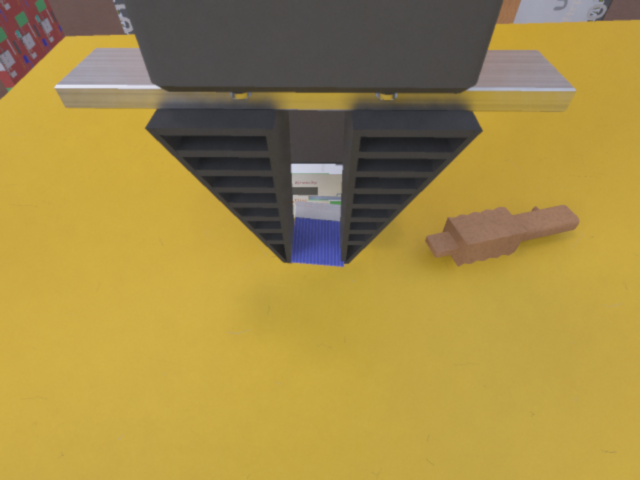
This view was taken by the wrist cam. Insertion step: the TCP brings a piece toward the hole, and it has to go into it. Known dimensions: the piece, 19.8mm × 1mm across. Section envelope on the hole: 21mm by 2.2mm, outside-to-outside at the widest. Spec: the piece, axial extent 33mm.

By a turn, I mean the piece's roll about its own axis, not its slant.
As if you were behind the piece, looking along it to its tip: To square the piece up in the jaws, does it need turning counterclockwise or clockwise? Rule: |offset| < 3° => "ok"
Counterclockwise
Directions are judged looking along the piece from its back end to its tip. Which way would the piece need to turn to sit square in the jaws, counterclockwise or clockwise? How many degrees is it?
7° counterclockwise
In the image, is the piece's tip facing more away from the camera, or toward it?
Away
